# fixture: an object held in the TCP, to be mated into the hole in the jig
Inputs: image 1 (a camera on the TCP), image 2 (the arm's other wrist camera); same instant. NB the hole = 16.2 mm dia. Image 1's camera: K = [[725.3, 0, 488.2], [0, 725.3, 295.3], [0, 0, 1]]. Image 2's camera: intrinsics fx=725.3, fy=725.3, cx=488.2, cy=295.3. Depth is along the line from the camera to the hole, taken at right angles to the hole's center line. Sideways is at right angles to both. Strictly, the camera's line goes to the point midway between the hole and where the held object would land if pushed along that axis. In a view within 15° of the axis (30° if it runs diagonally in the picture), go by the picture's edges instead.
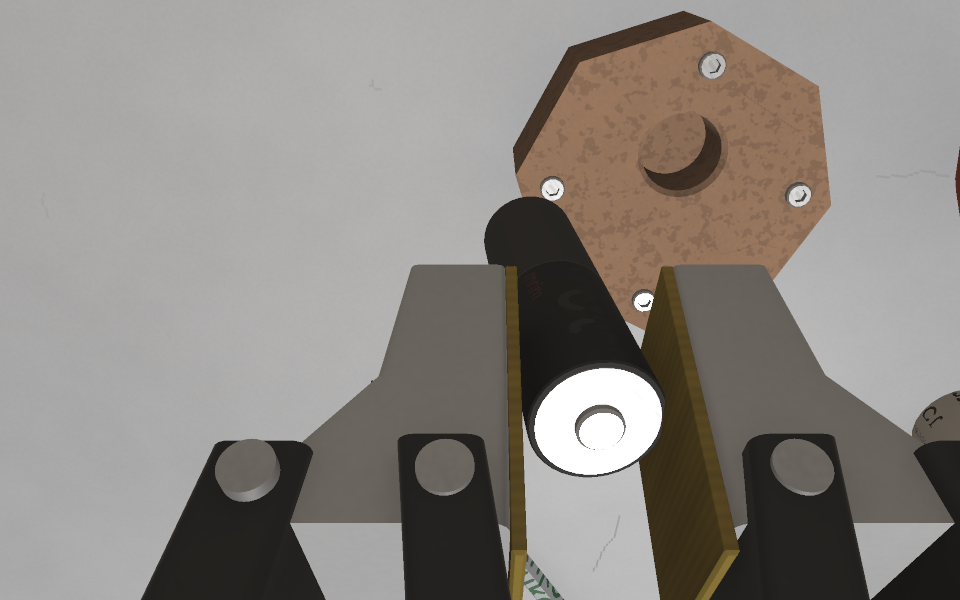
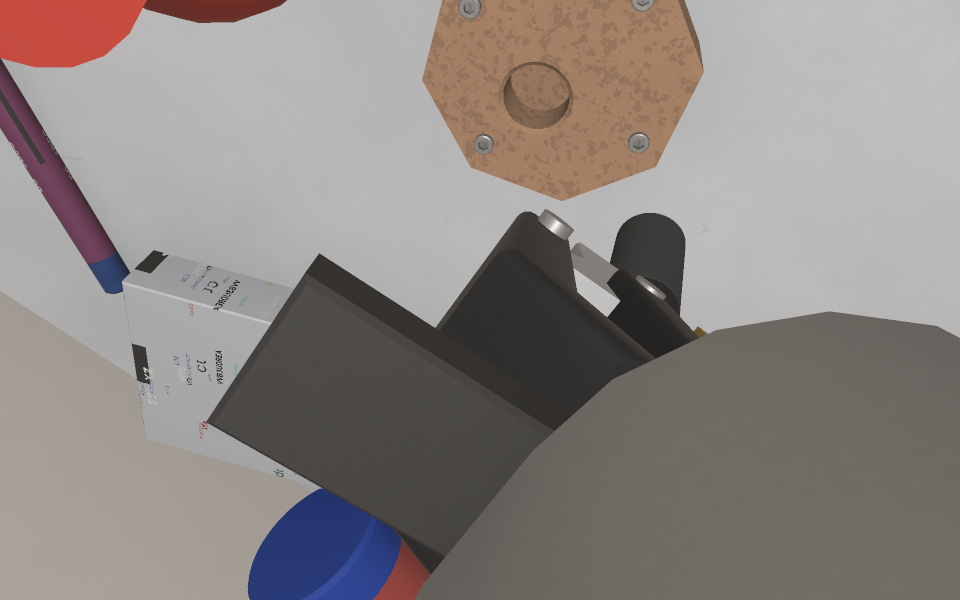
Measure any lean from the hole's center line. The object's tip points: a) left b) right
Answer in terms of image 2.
b

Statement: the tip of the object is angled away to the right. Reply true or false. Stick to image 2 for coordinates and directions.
true

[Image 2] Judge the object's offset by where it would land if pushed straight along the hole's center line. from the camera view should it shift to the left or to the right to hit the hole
to the left

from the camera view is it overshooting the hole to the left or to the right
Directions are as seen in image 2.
to the right

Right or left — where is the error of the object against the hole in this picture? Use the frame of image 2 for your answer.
Right

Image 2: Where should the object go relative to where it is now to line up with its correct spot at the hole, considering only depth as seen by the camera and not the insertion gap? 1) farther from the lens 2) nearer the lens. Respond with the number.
2

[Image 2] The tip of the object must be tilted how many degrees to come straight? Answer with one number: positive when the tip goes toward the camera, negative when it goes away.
+3°
